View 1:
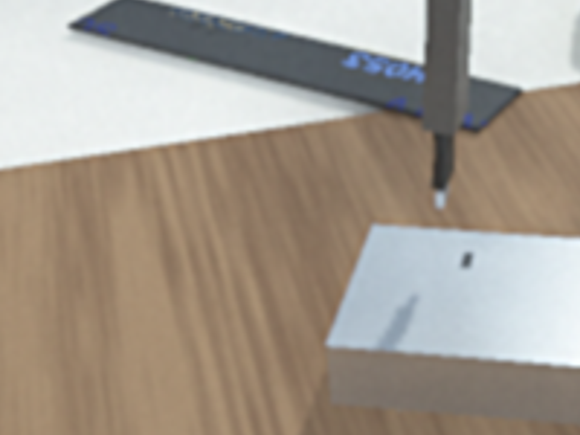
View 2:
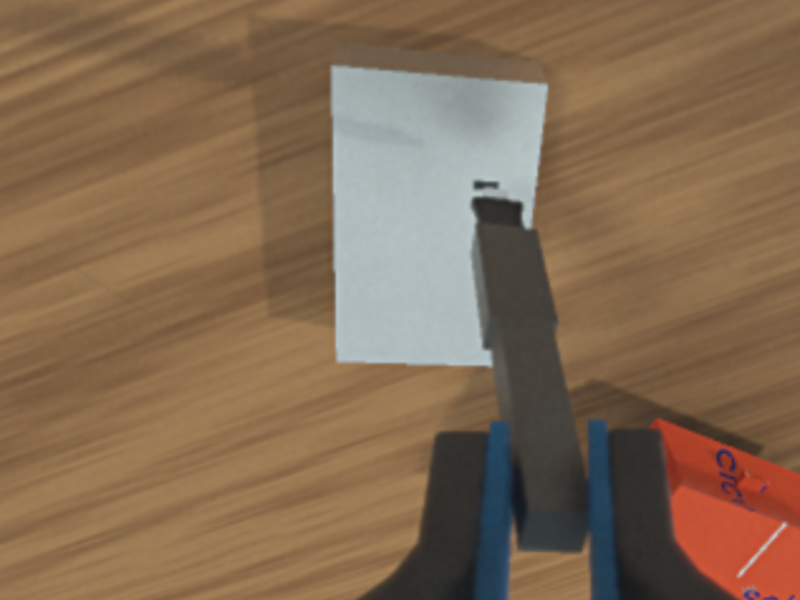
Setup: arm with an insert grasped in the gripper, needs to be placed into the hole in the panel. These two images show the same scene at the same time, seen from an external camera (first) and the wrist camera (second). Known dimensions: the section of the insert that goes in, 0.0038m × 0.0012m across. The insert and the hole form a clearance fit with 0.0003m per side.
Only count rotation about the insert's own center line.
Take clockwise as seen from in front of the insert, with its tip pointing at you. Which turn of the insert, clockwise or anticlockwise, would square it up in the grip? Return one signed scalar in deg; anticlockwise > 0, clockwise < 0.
-12
